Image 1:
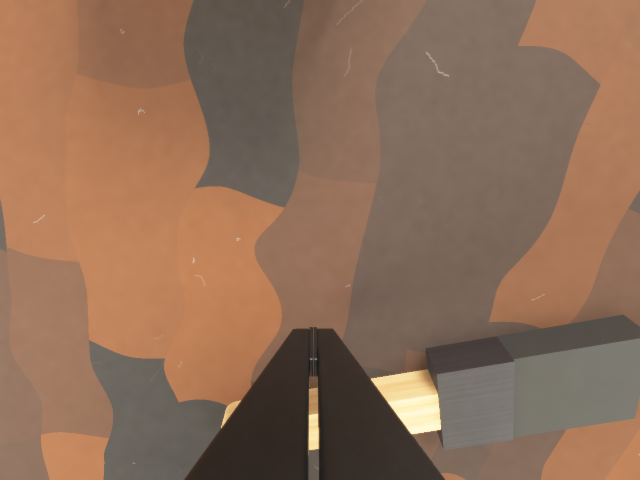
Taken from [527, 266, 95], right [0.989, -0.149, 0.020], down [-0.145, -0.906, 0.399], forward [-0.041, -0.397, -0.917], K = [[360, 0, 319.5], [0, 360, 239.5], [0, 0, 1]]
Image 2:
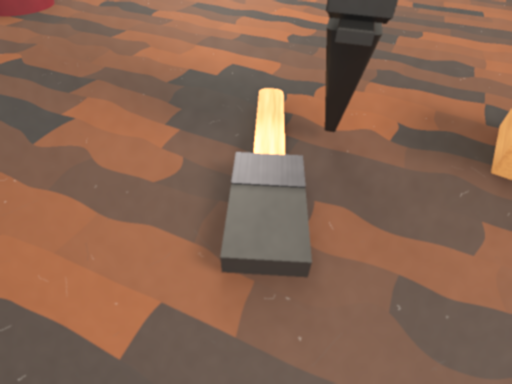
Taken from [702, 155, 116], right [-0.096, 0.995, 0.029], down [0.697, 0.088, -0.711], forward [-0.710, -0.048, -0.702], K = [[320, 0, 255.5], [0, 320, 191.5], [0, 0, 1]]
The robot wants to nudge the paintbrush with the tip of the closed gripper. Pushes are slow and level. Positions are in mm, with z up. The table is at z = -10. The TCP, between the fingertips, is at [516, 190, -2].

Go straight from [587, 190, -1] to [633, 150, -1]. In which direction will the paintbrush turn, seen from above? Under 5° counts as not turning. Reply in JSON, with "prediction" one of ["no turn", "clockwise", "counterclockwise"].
{"prediction": "clockwise"}
